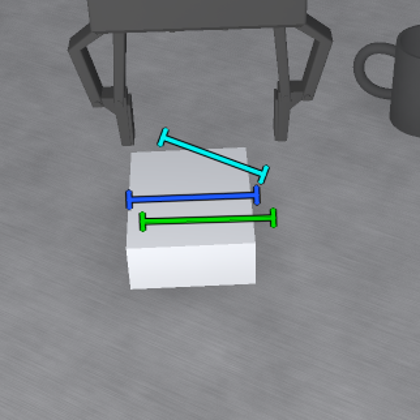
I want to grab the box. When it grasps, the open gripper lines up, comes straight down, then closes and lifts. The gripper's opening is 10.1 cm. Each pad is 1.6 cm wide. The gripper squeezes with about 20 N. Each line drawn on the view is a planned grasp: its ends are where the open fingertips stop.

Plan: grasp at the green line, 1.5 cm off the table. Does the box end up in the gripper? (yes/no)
no
